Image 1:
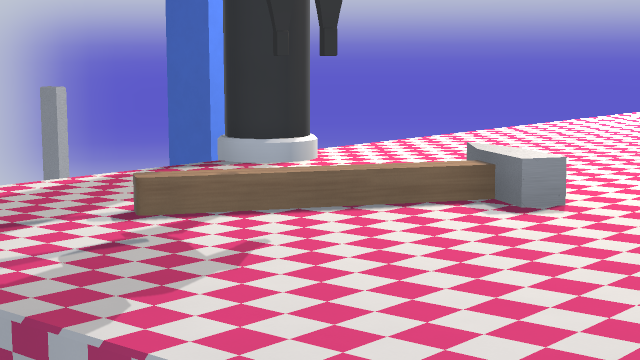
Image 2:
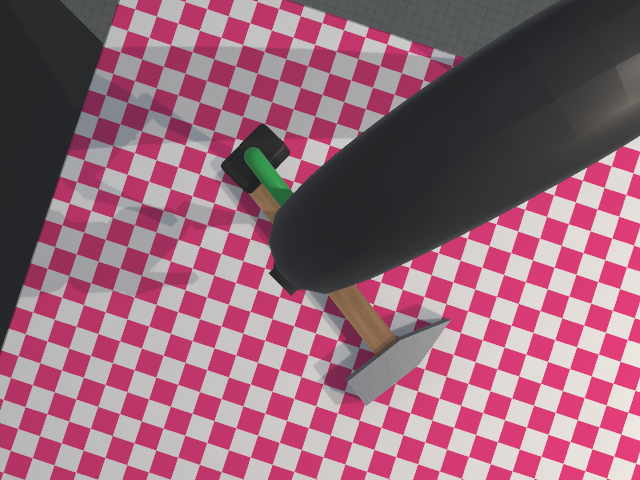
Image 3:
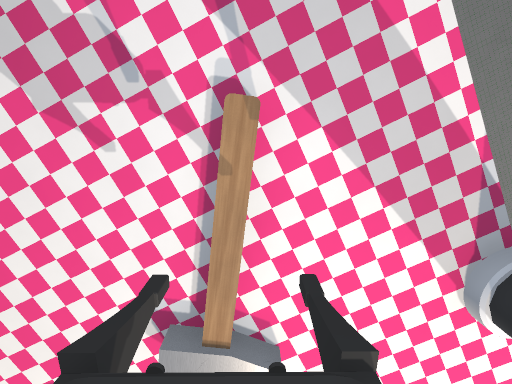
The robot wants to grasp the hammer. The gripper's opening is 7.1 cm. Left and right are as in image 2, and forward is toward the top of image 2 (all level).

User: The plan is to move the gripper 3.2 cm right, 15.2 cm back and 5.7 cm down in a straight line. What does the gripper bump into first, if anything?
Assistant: Nothing
